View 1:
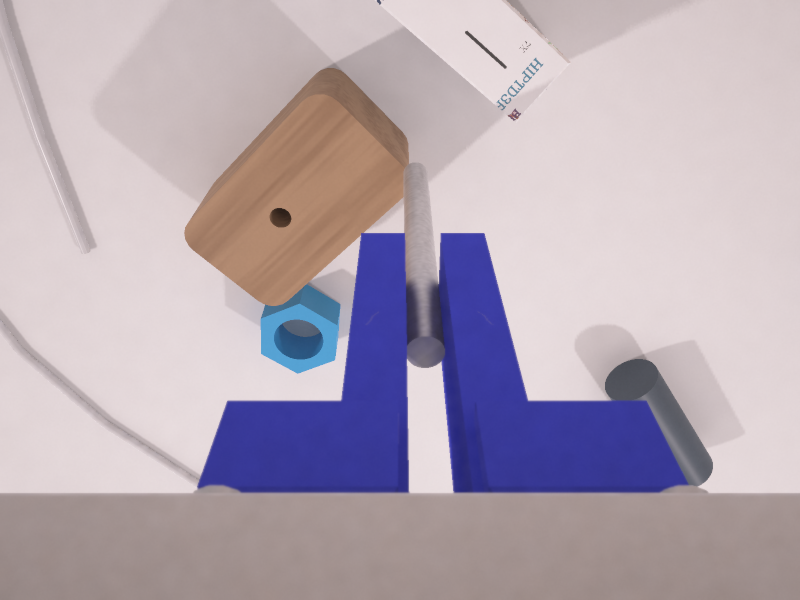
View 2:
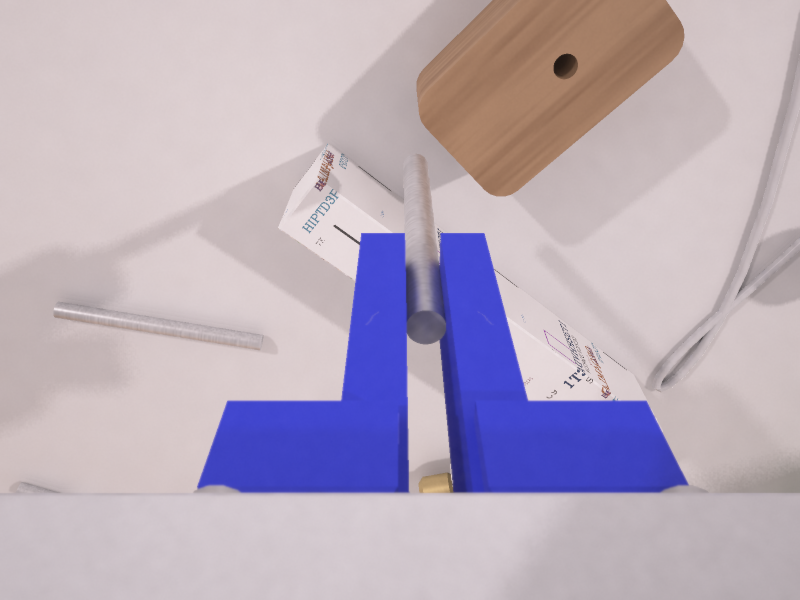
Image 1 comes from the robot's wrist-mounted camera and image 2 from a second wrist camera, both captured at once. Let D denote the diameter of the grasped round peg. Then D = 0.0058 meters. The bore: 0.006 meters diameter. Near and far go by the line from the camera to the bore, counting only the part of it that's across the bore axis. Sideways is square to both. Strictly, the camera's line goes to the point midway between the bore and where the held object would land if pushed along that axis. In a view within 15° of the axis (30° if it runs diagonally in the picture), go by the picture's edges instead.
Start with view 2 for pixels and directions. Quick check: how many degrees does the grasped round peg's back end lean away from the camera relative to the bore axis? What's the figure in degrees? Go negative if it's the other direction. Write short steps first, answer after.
Tip at (415, 165)
50 mm back along its center line: (421, 261)
If it were straight, that would be at (421, 261)
The difference has a component of 0.0 px away from the camera
At about 5.37 px/mm, that's 0.0 / 5.37 = 0.0 mm
Its back end leans asin(0.0 / 50) = 0° that way
Answer: 0
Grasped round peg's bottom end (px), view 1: (415, 173)
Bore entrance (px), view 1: (280, 217)
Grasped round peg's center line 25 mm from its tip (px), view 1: (417, 218)
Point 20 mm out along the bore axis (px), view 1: (267, 251)
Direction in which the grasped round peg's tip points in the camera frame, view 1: [0.00, -0.53, 0.85]
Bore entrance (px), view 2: (565, 66)
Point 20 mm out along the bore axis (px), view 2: (586, 84)
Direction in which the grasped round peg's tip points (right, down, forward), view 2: [0.00, -0.51, 0.86]
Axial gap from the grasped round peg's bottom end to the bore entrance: 16.8 mm
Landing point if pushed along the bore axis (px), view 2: (414, 144)
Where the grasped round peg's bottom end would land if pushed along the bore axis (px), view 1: (414, 150)
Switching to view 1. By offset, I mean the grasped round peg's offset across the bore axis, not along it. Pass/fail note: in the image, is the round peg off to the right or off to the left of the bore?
Off to the right
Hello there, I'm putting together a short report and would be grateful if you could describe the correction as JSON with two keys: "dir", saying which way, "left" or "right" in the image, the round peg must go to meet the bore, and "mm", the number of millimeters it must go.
{"dir": "left", "mm": 31.7}
